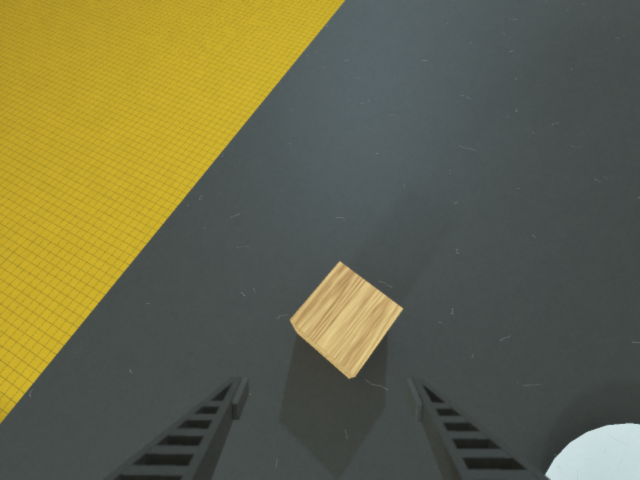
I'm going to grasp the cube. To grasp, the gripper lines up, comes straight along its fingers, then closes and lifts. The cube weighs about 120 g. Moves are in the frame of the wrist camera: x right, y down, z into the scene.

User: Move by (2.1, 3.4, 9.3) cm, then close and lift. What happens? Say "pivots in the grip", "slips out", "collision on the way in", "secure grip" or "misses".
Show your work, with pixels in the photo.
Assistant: Open fingertips: (308, 370) and (397, 371)
Their height above the table: 4.6 cm
Way in: clear.
The fingers overlap it by 1.2 cm from their tips.
They meet a corner or a slope.
That's too steep for friction to hold.
Answer: slips out
